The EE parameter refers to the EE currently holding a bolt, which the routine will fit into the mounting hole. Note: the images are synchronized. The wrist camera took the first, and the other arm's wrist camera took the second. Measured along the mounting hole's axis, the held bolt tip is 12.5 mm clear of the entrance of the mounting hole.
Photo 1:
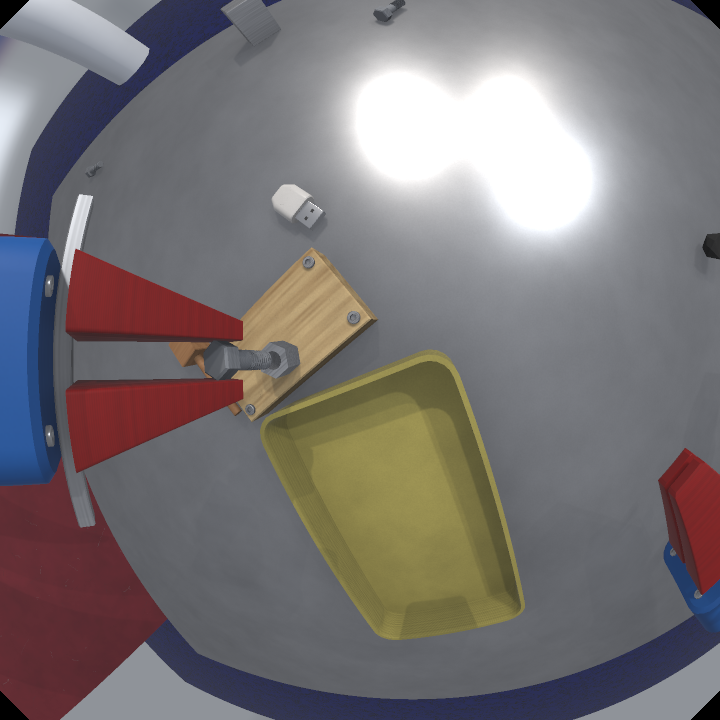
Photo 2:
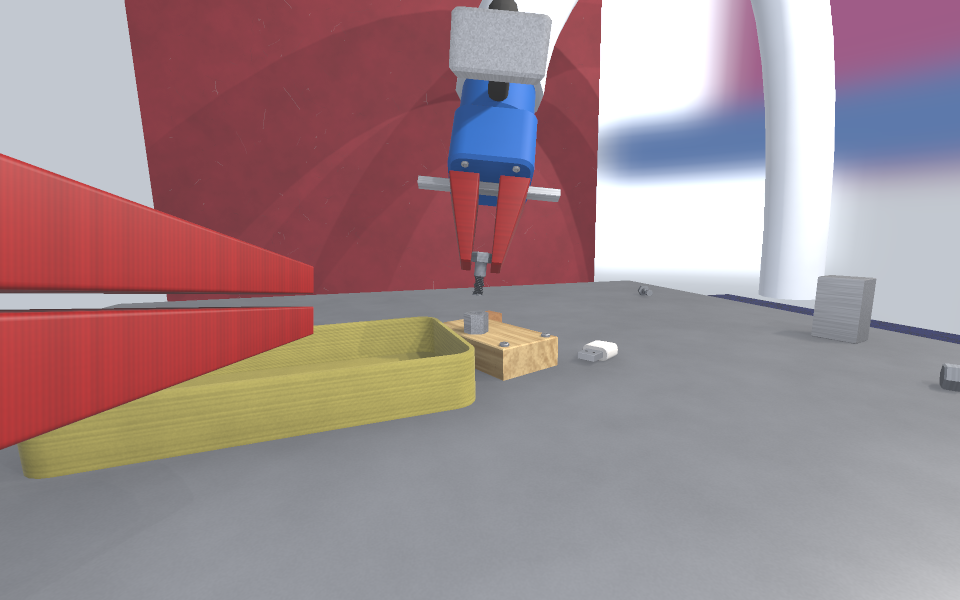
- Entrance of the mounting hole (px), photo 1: (272, 360)
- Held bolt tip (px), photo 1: (264, 360)
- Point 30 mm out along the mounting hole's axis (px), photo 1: (233, 370)
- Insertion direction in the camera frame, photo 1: [0.23, -0.12, 0.97]
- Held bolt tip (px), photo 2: (477, 295)
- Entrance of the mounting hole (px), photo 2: (475, 312)
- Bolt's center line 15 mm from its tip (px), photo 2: (480, 272)
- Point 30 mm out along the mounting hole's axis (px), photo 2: (475, 268)
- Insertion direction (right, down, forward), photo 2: [0.02, 0.99, 0.16]
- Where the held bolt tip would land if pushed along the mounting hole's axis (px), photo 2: (478, 313)
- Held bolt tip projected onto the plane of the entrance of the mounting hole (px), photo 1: (278, 356)
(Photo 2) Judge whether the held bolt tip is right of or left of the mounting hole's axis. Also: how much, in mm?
1.5 mm right
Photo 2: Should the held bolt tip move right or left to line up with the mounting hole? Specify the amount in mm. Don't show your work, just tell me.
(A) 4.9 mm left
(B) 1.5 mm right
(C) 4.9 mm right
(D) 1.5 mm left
D
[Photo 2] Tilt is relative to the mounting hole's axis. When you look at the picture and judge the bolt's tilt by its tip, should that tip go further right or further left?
The tip should go further right.
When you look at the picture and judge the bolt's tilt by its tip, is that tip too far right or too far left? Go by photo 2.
The tip is too far left.
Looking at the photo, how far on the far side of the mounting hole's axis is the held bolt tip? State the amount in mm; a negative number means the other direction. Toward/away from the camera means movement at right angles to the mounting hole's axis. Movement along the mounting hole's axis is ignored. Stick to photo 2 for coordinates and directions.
-3.4
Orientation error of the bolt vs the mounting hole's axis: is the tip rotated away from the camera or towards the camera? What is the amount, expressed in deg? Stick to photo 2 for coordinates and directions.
7 degrees towards
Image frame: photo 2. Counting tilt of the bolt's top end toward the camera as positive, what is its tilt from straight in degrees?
-7°
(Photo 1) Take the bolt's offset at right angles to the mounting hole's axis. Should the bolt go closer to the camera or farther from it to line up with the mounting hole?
Farther
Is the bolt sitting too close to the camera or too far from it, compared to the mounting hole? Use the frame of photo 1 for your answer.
Too close
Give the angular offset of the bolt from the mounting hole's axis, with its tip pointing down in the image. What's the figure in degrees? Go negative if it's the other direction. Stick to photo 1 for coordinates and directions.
8
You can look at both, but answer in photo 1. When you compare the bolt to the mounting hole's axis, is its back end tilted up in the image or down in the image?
Up
